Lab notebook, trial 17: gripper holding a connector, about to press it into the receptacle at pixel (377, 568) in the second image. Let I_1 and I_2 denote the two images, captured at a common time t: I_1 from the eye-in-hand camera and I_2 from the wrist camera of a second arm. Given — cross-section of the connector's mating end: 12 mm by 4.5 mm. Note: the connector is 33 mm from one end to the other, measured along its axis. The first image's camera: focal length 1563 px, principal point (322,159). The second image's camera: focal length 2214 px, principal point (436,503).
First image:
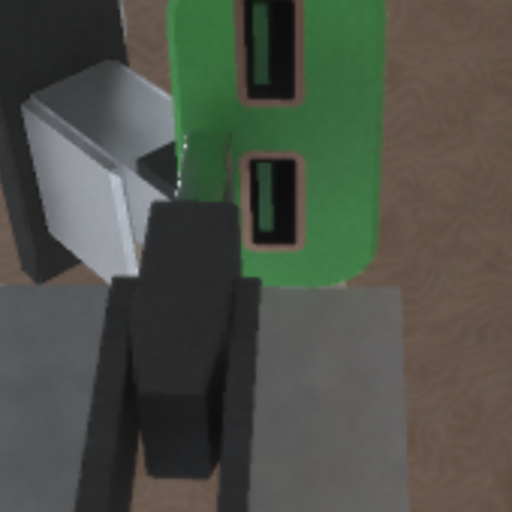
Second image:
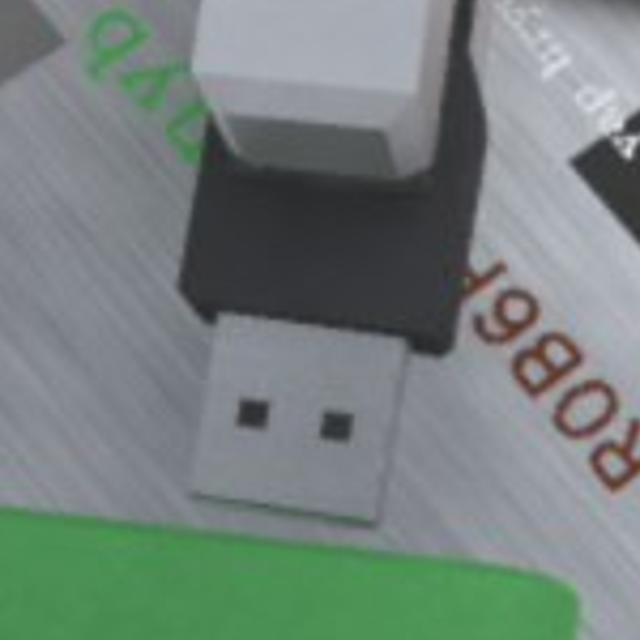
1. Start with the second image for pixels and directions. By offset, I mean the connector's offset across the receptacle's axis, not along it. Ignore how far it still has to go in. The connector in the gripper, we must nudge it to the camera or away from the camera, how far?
Away from the camera, 5.3 mm.
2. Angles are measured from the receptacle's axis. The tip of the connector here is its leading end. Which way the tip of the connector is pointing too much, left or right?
It points too much to the left.
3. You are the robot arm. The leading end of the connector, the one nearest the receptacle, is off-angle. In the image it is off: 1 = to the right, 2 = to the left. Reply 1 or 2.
2
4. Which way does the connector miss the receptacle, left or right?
left
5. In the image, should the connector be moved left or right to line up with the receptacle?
Right
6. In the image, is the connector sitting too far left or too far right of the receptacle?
Left
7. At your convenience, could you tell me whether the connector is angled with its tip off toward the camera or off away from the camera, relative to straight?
Away
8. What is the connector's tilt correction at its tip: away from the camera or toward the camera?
The tip needs 2° toward the camera.
